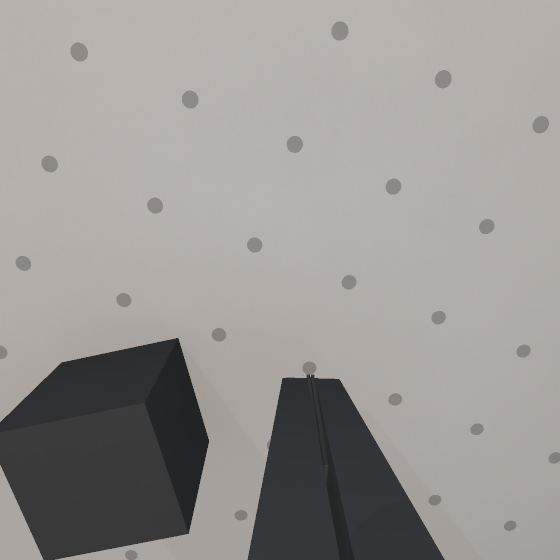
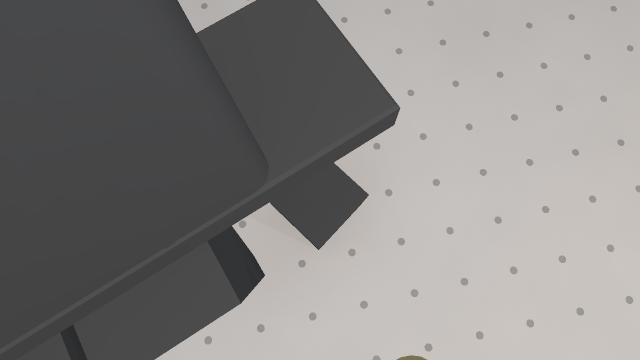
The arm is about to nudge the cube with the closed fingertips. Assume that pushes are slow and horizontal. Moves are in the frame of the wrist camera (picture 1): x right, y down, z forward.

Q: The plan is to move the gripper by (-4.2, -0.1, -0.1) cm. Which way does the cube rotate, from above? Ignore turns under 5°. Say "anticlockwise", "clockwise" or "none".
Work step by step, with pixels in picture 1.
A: The push goes from (309, 393) to (124, 391).
In picture 1, it goes mostly left.
The center of mass is at (118, 438). Projected to the push's height, it's at (123, 428).
The push's line passes above the center of mass.
Pushing left, above the center of mass, turns it counterclockwise.
Answer: anticlockwise

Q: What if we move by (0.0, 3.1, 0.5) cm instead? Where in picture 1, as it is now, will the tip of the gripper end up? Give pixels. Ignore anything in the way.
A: (307, 517)

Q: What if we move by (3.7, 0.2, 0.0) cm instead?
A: (469, 400)
